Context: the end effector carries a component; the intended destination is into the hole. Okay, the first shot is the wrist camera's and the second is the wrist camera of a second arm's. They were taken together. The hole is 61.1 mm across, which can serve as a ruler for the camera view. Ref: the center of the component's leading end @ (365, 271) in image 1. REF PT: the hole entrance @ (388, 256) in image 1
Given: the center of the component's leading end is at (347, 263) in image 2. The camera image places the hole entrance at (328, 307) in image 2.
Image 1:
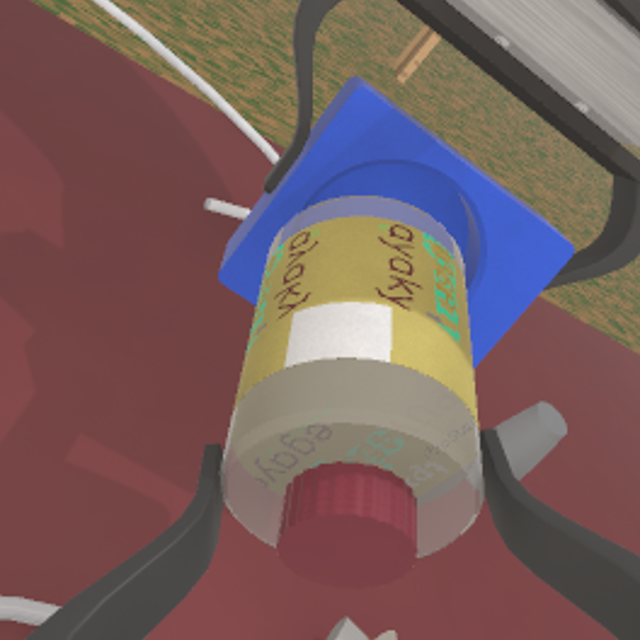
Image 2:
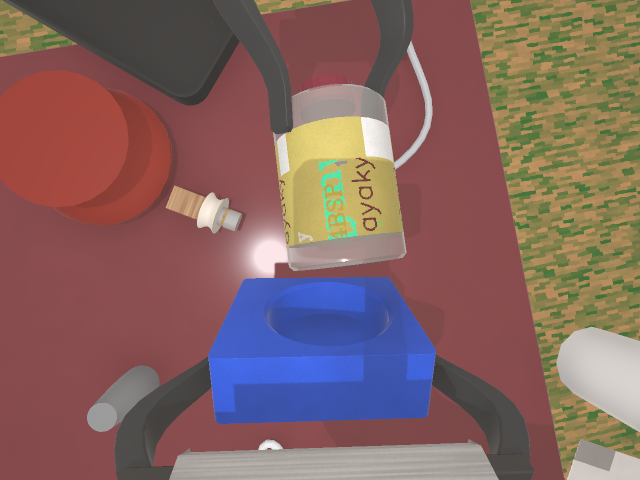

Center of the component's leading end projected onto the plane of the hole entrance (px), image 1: (359, 247)
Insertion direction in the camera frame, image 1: [-0.07, -0.32, 0.94]
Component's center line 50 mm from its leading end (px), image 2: (334, 165)
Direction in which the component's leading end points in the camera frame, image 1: [0.05, -0.62, 0.78]
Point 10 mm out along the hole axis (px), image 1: (392, 267)
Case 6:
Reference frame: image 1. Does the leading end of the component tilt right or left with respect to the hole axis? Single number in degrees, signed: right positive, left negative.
11
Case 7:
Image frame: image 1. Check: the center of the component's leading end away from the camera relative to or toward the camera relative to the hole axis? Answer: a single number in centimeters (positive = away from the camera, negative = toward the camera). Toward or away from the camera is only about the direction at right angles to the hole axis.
-0.57
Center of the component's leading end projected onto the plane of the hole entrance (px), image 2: (346, 304)
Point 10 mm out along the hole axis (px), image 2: (328, 289)
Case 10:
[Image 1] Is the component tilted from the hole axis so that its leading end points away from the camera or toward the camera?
Toward
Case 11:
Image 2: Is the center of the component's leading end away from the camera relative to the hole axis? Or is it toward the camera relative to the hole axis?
Away
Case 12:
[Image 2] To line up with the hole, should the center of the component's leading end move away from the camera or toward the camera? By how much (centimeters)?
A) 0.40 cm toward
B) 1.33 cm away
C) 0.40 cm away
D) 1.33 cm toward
A
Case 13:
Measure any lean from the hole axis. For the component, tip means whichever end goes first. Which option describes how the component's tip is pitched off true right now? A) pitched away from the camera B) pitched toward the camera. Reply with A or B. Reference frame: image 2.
B
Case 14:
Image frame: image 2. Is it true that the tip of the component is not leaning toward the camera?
No
